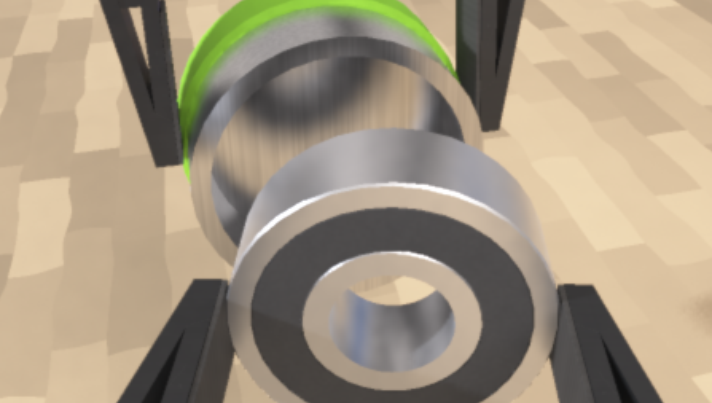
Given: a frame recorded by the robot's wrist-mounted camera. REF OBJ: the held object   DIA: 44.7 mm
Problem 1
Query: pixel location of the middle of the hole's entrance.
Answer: (342, 177)
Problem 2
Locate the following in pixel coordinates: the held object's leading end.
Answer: (392, 260)
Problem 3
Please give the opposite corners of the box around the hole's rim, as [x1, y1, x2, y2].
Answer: [211, 56, 465, 282]
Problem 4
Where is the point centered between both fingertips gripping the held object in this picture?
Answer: (392, 316)
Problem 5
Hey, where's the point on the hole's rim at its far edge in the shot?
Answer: (380, 271)
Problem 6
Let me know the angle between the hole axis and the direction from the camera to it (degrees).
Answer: 32 degrees
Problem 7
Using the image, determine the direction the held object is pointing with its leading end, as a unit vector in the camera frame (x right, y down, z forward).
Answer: [0.02, -0.51, 0.86]
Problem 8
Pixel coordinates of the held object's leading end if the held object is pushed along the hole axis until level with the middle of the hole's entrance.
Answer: (356, 173)
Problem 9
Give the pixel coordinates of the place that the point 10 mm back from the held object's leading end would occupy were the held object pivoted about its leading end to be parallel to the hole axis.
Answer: (409, 302)
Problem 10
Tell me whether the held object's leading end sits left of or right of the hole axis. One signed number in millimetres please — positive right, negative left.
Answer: 3
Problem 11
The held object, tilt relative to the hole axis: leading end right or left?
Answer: Right
